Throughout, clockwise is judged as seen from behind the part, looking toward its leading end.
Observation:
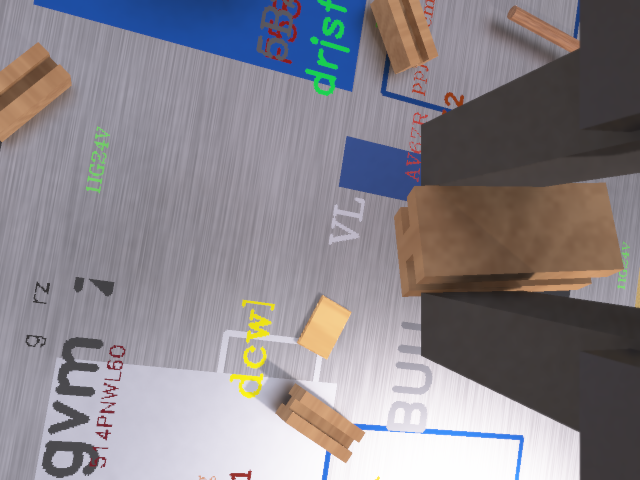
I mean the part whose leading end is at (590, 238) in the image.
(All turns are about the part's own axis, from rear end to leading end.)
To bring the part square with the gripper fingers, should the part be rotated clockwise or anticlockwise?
Clockwise
